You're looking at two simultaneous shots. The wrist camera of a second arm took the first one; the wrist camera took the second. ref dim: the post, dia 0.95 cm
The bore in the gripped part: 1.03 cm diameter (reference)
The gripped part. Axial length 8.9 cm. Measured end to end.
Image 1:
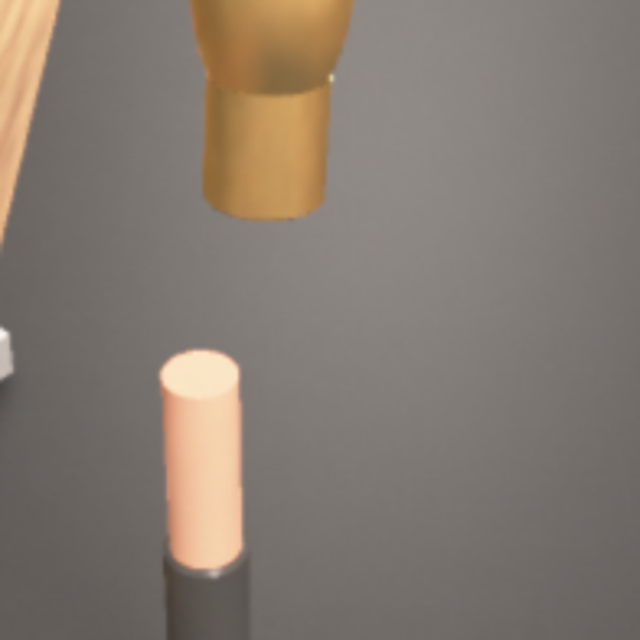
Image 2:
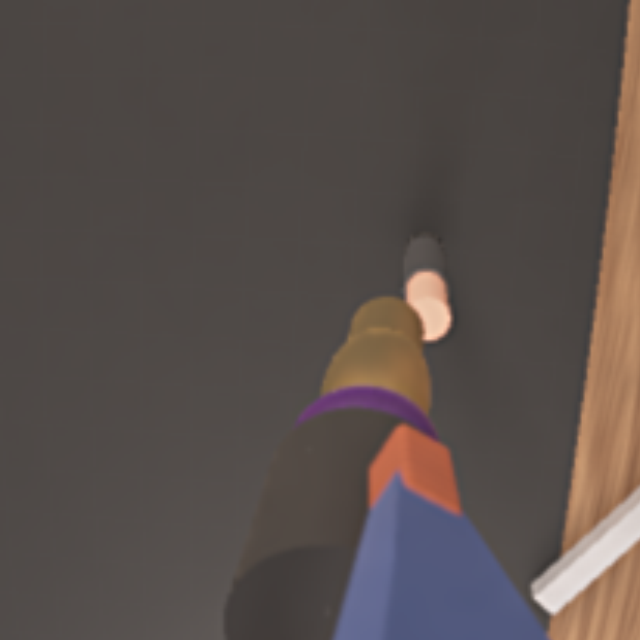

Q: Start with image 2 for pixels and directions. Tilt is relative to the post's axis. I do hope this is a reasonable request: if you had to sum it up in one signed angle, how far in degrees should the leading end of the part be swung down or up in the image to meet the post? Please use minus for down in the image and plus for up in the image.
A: -9°

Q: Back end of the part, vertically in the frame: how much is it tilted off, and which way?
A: 9°, down

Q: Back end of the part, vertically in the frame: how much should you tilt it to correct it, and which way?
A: 9°, up

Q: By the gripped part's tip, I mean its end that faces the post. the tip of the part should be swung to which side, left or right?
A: left

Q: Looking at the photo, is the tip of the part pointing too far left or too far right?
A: It's pointing too far right.

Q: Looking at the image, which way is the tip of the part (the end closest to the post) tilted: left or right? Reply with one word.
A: right

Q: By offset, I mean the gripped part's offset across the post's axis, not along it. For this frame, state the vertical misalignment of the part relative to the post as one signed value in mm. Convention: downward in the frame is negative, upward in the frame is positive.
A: +4.9 mm

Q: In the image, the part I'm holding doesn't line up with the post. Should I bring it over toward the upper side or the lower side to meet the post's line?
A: lower

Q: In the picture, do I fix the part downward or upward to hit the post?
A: Fix it downward in the picture.

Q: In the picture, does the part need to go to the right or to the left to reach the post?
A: It needs to go to the right.
